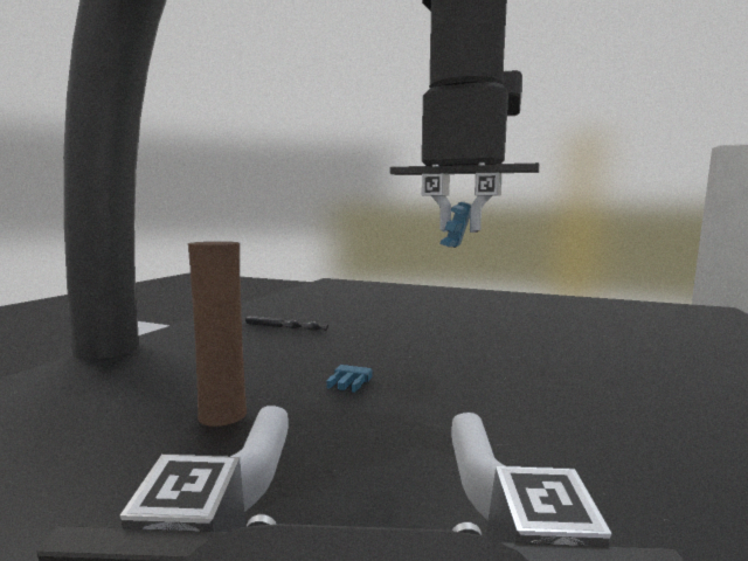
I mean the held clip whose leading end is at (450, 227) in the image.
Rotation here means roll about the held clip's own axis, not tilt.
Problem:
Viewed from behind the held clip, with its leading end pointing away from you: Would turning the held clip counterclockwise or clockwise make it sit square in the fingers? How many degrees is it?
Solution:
clockwise, 16.7°

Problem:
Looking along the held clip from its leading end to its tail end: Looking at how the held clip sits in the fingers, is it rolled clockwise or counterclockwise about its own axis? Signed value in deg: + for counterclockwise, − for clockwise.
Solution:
-16.7
